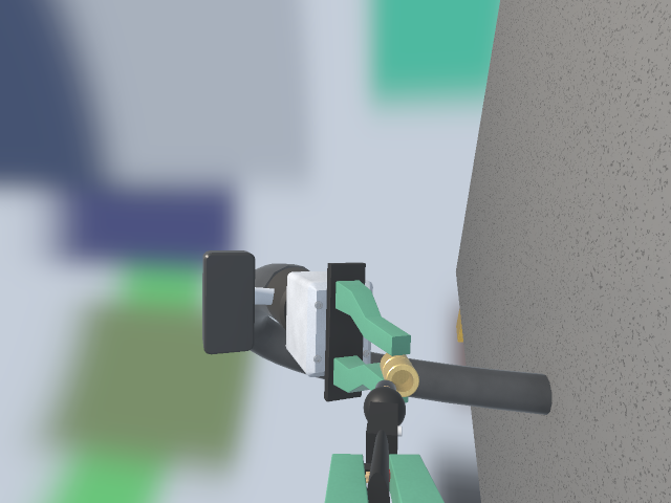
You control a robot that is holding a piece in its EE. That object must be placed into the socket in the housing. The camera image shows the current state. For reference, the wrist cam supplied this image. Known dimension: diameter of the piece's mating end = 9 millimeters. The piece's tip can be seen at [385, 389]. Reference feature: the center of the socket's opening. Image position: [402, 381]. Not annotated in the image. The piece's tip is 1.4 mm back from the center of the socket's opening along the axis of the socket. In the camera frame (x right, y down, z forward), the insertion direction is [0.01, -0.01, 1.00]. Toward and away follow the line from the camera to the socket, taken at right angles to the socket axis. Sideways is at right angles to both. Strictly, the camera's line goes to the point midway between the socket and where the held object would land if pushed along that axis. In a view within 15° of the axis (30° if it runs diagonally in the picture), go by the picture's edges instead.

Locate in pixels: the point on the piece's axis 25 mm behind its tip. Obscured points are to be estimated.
[383, 421]
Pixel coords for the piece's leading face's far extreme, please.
[389, 398]
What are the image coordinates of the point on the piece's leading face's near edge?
[382, 380]
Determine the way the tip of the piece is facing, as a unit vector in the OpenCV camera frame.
[0.16, -0.10, 0.98]
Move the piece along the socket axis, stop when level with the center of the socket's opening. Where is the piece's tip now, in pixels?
[385, 388]
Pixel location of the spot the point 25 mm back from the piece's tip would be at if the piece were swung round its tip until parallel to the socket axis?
[394, 415]
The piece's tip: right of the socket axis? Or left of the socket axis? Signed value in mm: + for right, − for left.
-8
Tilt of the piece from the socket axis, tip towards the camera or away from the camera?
Towards
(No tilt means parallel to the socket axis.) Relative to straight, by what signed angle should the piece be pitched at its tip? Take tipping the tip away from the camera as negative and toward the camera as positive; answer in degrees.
-1.7°
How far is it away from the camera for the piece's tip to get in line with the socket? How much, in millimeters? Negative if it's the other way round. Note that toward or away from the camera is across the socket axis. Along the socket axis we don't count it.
0
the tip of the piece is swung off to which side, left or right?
right
